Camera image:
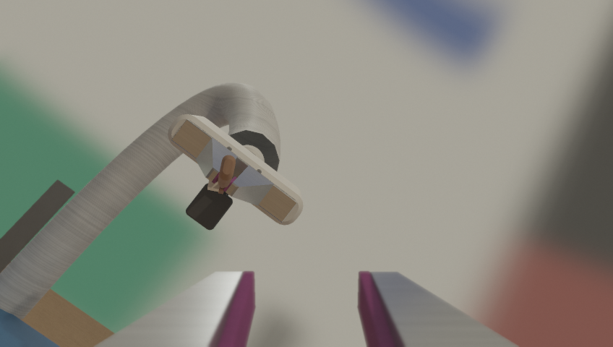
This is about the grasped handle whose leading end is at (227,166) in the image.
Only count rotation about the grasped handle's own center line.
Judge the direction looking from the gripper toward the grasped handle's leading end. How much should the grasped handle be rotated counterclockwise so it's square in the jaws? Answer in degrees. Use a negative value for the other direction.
26

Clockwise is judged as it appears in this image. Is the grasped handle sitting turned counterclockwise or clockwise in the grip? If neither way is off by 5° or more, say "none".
Counterclockwise

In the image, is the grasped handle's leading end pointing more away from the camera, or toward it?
Toward
